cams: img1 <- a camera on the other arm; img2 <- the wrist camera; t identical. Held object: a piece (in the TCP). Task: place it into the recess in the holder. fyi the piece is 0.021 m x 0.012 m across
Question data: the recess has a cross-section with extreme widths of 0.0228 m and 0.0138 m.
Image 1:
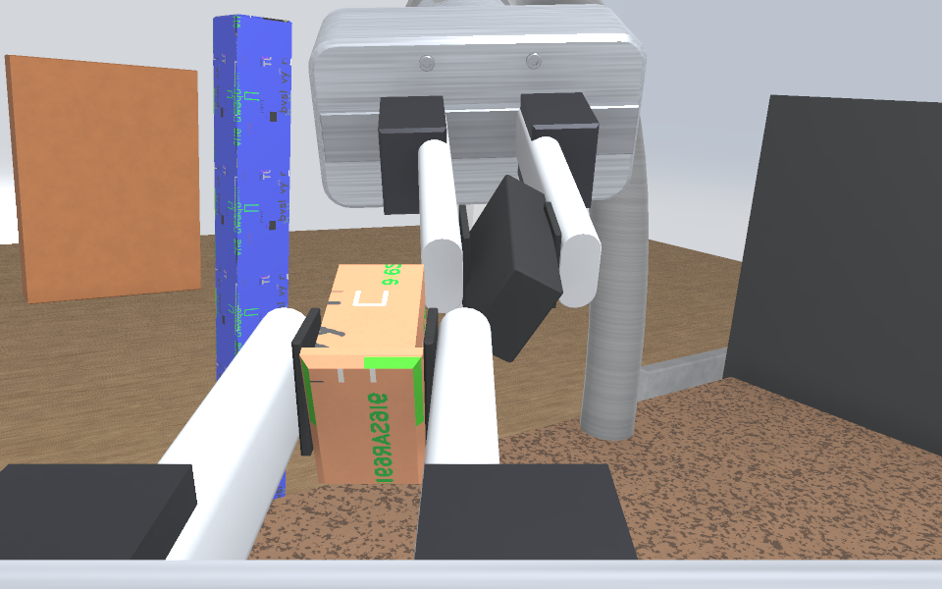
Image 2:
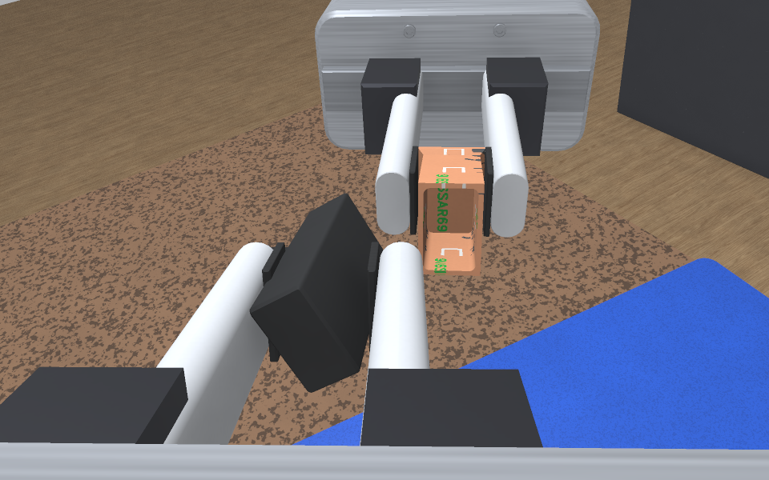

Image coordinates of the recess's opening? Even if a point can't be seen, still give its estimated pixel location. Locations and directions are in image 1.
[385, 318]
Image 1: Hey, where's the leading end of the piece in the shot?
[512, 317]
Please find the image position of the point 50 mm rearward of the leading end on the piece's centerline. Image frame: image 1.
[505, 216]
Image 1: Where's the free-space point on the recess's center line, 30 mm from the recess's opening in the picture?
[397, 248]
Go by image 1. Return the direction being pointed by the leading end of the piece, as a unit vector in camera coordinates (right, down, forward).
[-0.01, 0.51, -0.86]
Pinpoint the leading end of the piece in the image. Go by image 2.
[348, 235]
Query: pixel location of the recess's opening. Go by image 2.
[449, 230]
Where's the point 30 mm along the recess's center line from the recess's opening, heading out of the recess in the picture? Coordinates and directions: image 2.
[449, 282]
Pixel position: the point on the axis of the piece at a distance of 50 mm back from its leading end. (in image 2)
[304, 341]
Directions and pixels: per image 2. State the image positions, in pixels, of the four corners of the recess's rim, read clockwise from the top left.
[423, 187], [478, 188], [475, 271], [422, 269]
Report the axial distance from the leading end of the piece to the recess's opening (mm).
2 mm
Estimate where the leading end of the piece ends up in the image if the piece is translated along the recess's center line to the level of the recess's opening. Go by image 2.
[350, 232]
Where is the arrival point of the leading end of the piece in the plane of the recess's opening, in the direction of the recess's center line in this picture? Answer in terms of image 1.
[513, 323]
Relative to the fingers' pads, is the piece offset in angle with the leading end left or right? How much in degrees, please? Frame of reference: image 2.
right, 5°
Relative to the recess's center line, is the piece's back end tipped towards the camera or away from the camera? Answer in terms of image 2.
away
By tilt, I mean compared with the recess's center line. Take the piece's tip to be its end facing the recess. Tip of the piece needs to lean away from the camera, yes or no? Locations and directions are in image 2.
Yes
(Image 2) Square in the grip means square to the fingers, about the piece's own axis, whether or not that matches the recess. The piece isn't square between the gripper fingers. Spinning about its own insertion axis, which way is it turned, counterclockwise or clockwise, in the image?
counterclockwise
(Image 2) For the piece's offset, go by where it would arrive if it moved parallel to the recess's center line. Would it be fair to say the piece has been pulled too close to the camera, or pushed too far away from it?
pushed
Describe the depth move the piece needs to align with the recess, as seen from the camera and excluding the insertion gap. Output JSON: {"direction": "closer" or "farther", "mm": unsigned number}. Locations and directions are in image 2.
{"direction": "closer", "mm": 7}
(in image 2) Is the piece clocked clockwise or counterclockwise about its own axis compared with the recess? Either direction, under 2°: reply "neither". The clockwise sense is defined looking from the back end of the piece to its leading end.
counterclockwise
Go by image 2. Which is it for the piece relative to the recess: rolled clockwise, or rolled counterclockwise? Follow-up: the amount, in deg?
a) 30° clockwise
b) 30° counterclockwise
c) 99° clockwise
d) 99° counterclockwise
b
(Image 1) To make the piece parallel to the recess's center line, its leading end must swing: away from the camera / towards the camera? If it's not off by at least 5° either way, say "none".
none
